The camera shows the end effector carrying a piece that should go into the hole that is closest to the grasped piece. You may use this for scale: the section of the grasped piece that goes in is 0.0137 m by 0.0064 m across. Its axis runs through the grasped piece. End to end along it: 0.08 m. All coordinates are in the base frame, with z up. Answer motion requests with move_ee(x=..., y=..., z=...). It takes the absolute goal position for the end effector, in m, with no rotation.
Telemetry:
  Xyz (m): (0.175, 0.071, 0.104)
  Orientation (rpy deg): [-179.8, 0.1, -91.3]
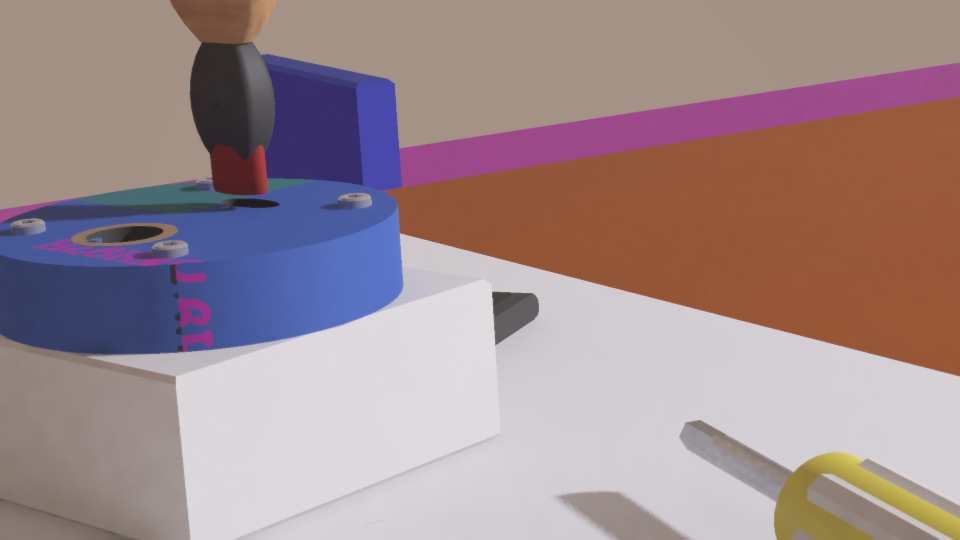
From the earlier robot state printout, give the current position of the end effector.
(0.175, 0.071, 0.104)

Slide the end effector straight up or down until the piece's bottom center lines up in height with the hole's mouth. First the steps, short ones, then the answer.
Now at (0.175, 0.071, 0.104)
Move by (0.000, 0.000, -0.003)
x: 0.175 + 0.000 = 0.175
y: 0.071 + 0.000 = 0.071
z: 0.104 - 0.003 = 0.101
Answer: move_ee(x=0.175, y=0.071, z=0.101)
